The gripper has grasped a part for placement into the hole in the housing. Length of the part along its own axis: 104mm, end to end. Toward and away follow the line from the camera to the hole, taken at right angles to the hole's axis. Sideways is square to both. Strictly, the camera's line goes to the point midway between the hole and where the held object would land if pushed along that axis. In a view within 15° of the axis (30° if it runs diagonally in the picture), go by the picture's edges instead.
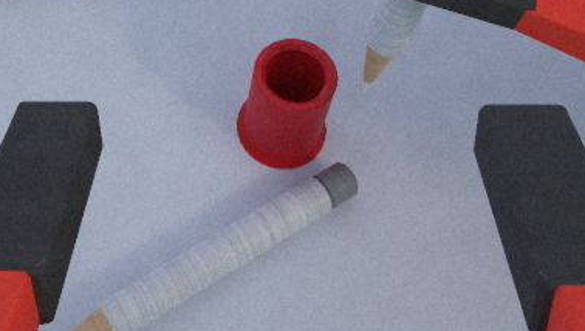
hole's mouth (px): [295, 73]
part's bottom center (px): [363, 90]
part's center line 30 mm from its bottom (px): [391, 25]
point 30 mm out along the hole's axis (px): [312, 11]
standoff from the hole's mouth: 5.0 mm
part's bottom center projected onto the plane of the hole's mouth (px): [359, 99]
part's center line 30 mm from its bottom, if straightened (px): [388, 27]

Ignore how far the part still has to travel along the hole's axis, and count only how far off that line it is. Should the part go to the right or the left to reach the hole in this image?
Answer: The left

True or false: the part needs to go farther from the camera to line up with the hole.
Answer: True

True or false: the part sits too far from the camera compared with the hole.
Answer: False

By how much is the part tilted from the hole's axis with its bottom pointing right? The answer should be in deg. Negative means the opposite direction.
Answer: -1.3

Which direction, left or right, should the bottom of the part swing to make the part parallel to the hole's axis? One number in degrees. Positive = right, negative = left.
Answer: 1.3

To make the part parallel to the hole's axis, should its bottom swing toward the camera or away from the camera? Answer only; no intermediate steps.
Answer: away
